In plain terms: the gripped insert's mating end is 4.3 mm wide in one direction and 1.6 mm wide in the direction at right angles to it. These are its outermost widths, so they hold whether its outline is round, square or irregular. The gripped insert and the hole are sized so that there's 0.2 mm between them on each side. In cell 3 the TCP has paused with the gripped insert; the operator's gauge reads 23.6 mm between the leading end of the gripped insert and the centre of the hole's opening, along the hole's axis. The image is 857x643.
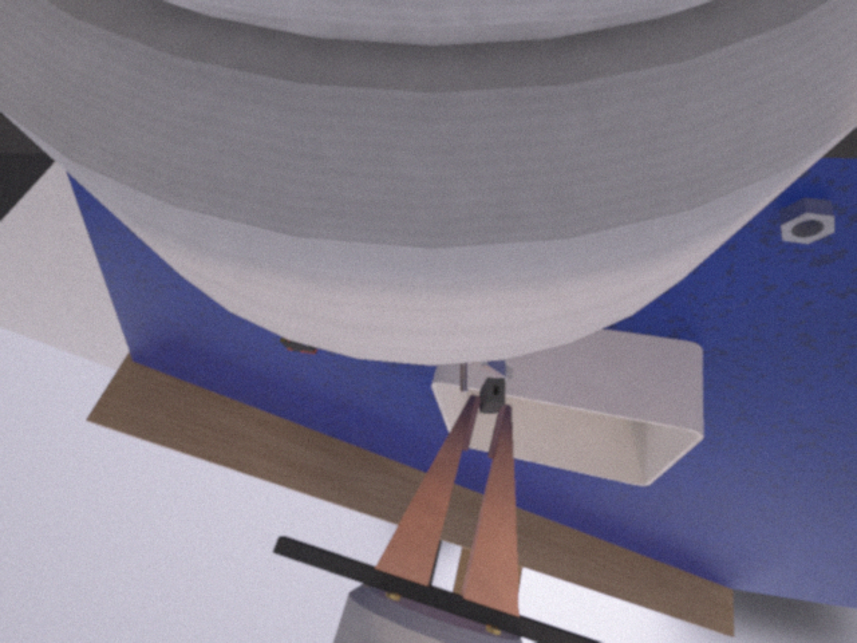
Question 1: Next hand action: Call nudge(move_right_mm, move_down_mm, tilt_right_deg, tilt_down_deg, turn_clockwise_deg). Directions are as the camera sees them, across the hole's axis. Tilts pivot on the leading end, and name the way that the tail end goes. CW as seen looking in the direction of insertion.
nudge(-1.5, 0.7, 31, 2, 2)

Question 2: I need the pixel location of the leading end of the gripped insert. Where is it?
(510, 373)

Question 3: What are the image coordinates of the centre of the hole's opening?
(496, 390)

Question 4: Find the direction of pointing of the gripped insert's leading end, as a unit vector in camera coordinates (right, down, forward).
[0.51, 0.34, 0.79]

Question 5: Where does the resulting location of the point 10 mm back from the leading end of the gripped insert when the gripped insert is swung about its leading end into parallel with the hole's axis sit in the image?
(516, 365)

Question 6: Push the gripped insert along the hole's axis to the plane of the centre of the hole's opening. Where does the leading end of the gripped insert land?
(499, 388)
